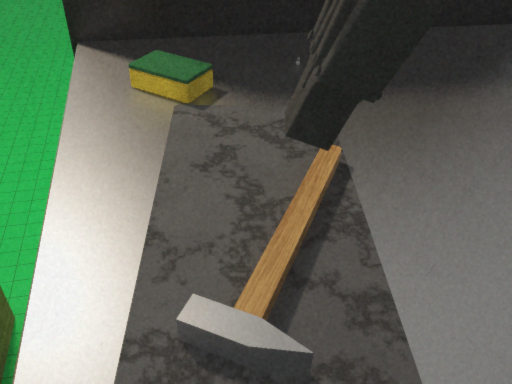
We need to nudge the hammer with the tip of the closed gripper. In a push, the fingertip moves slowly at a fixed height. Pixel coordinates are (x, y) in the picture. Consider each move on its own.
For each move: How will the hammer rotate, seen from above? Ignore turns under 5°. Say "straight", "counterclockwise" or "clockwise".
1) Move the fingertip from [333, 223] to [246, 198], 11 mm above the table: counterclockwise
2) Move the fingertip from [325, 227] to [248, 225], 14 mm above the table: counterclockwise
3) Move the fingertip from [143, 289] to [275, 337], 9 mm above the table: counterclockwise
